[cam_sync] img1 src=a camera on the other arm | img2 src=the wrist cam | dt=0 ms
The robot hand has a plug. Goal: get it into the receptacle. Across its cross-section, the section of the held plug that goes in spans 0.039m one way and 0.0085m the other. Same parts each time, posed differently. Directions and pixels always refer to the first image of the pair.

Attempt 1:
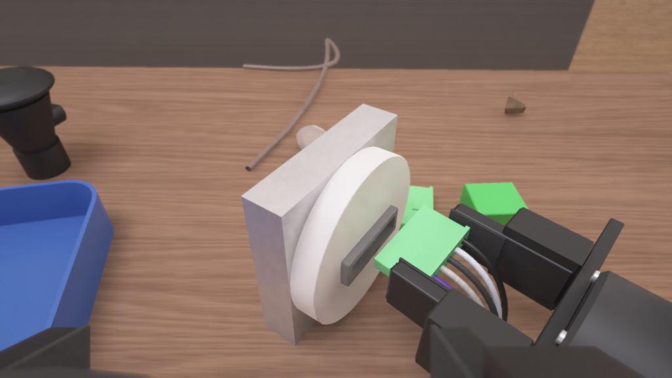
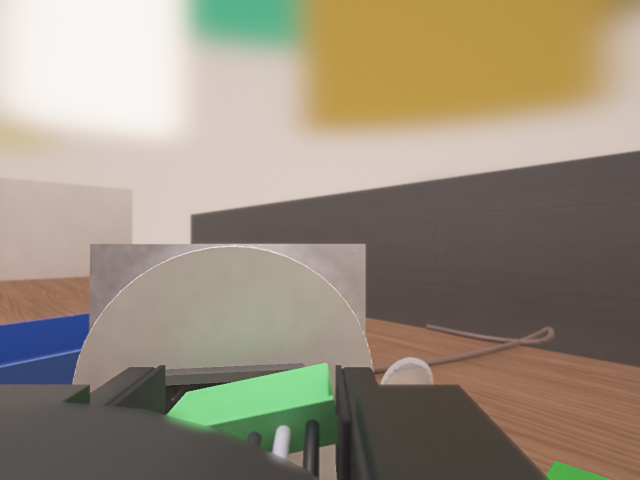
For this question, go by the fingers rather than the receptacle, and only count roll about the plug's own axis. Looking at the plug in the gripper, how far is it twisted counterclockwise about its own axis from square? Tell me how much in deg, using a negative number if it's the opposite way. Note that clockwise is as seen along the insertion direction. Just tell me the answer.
12

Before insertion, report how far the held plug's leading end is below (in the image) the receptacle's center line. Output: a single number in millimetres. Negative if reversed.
-9.8
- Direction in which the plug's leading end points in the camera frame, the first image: [-0.73, -0.45, 0.51]

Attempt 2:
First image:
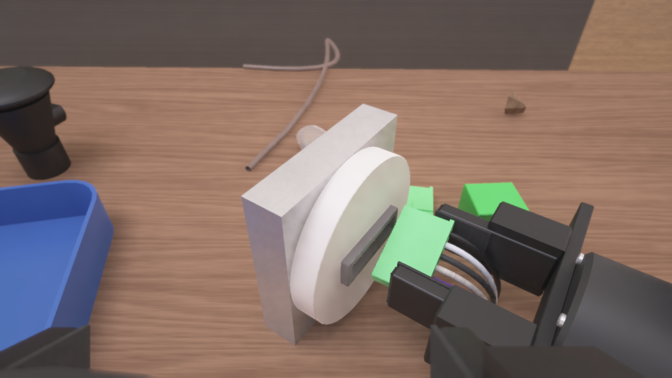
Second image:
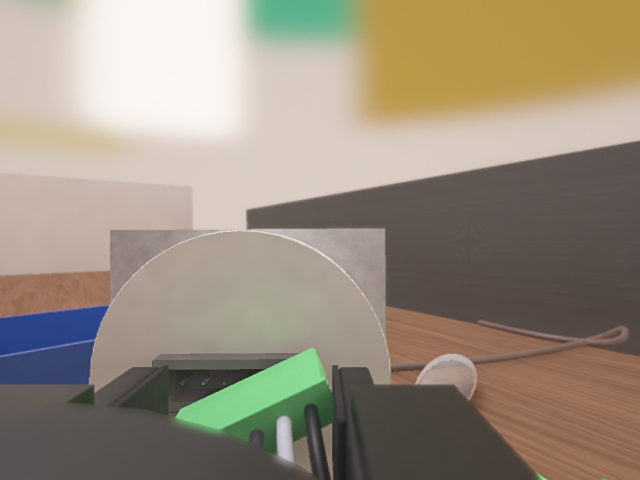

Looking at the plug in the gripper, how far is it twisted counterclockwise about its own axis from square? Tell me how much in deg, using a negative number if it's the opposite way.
24

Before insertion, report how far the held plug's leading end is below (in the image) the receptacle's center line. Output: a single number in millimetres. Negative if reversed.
-4.8
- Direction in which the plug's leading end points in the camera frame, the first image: [-0.87, -0.33, 0.36]

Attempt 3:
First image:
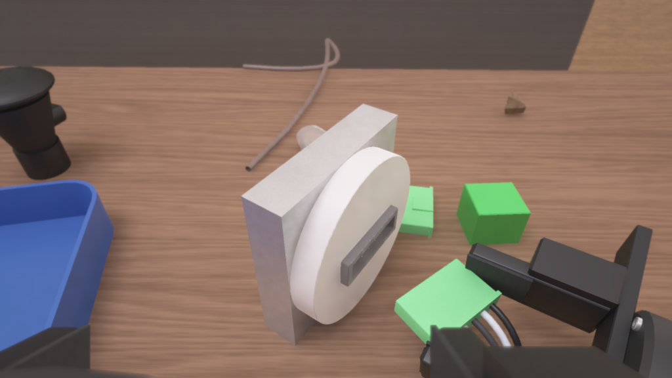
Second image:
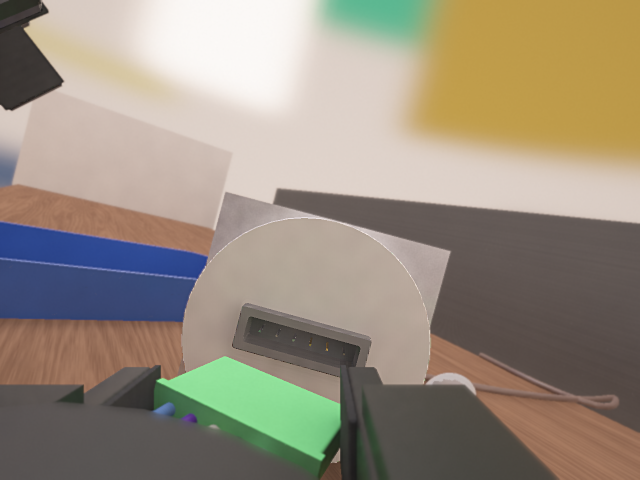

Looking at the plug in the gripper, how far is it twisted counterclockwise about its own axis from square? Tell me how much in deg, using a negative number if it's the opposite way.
-14

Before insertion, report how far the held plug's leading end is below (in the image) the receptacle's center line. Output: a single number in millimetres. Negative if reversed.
5.1
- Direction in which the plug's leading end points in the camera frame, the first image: [-0.60, -0.55, 0.59]

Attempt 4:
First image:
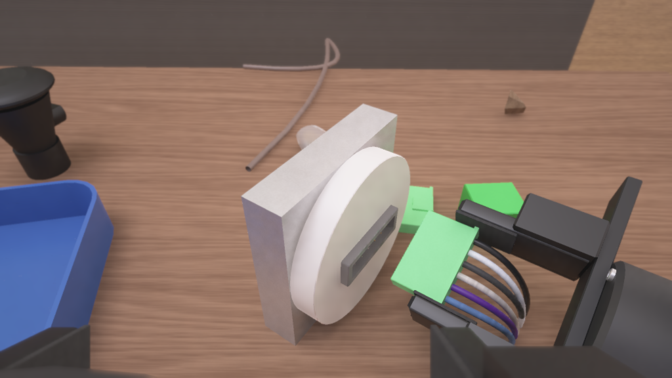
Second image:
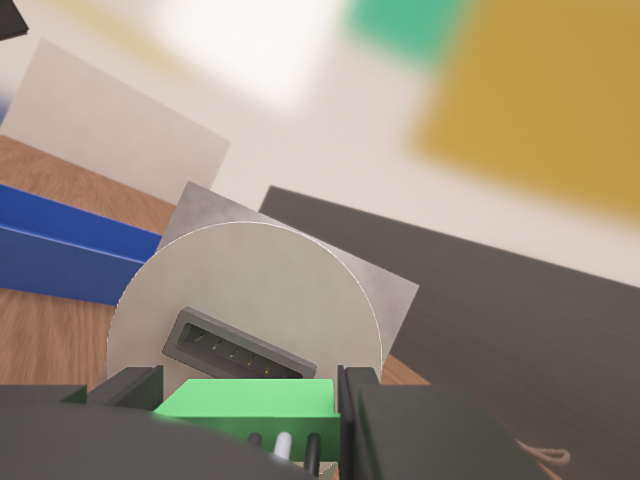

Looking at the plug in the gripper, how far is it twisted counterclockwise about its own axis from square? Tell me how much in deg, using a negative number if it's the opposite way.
0

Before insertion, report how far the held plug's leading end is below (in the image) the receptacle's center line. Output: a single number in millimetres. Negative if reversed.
-7.2
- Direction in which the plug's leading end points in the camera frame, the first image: [-0.81, -0.35, 0.46]

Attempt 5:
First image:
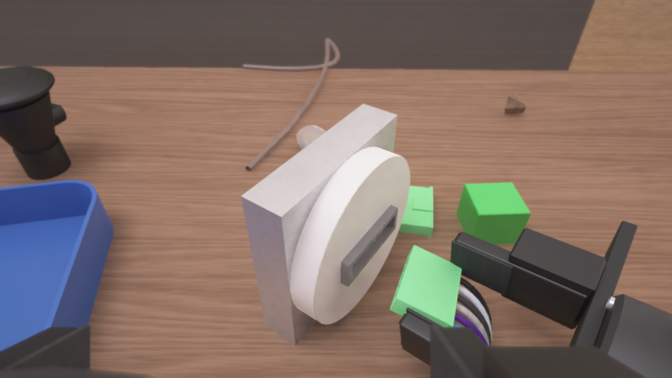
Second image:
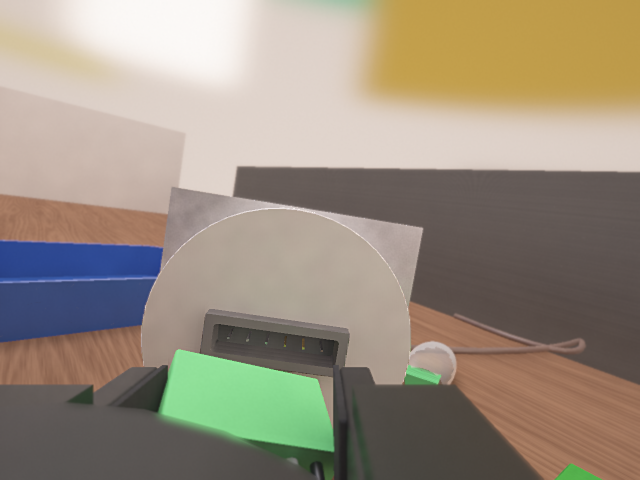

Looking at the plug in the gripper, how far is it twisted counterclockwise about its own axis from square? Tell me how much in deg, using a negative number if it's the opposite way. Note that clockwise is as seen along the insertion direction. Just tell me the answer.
-23

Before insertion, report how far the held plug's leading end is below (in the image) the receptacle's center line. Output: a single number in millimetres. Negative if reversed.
6.3
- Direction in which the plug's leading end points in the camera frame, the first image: [-0.90, -0.42, 0.15]

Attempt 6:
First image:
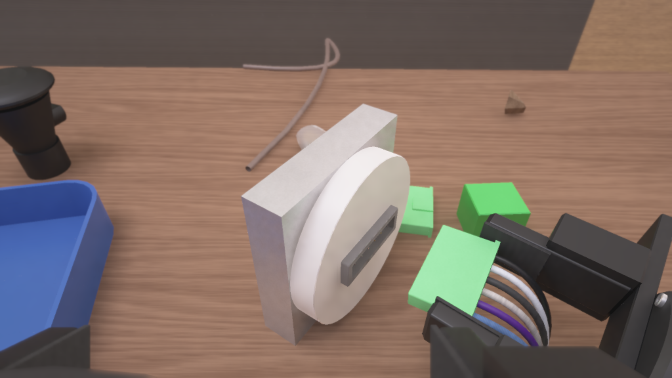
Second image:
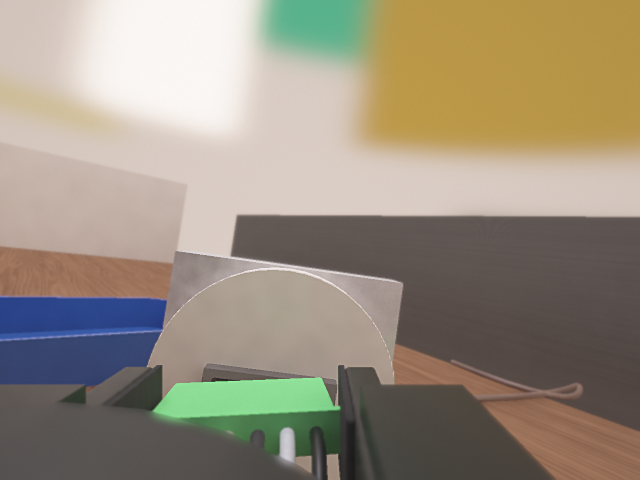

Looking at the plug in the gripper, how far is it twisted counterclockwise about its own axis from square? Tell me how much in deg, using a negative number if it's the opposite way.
0

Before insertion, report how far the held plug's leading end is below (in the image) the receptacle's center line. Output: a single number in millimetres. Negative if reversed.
-3.4
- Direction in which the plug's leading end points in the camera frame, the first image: [-0.86, -0.30, 0.42]
